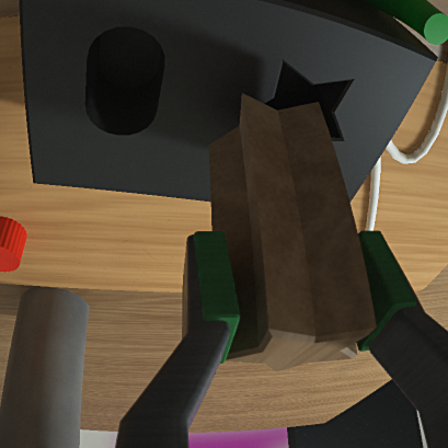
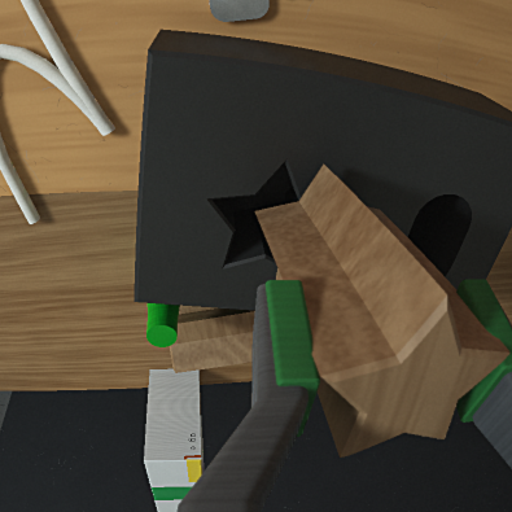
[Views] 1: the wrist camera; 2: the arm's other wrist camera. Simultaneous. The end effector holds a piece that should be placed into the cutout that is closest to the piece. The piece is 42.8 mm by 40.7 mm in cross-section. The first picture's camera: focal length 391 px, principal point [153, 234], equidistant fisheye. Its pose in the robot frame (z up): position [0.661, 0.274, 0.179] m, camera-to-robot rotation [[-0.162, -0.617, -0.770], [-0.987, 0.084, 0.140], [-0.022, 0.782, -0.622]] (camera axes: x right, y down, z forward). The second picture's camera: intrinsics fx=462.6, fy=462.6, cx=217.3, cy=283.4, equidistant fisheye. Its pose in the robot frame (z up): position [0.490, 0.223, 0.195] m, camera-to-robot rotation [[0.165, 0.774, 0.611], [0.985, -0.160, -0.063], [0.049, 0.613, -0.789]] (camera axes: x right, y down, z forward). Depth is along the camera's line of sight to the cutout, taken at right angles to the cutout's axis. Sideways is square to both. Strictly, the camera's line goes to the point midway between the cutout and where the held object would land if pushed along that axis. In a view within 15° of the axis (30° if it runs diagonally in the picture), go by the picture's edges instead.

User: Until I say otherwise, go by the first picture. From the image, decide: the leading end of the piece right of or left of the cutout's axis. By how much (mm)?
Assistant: Left, 13.8 mm
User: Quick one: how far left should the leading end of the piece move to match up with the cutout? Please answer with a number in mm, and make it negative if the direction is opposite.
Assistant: -13.8
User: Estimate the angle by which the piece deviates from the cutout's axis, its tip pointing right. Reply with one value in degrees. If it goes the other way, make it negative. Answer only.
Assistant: +5.2
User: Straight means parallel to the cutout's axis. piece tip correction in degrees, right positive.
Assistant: -5.2
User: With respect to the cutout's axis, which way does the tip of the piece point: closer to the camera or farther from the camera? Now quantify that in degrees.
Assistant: Closer, 4.9°
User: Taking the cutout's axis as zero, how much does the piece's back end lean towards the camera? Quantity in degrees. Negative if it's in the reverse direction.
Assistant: -4.9
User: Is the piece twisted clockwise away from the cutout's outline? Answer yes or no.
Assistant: No
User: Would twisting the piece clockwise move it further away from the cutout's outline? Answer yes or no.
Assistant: No
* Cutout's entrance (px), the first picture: [300, 114]
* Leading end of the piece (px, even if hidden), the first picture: [269, 134]
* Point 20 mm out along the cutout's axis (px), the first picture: [315, 147]
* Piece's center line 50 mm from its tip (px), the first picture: [288, 256]
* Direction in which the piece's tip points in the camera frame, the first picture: [0.06, -0.85, 0.52]
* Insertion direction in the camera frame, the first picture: [0.02, -0.78, 0.62]
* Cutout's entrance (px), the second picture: [272, 225]
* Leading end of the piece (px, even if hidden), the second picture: [316, 228]
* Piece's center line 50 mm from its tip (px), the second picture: [370, 312]
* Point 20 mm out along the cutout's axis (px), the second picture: [281, 258]
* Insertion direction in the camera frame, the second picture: [-0.05, -0.61, 0.79]
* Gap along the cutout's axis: 8.8 mm
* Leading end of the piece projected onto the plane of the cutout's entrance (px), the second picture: [311, 215]
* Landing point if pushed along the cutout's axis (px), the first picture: [264, 120]
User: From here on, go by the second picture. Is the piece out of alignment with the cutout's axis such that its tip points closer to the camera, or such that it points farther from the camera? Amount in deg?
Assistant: Farther, 5.6°
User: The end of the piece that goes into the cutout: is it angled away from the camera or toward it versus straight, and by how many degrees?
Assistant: Away from the camera, 5.6°
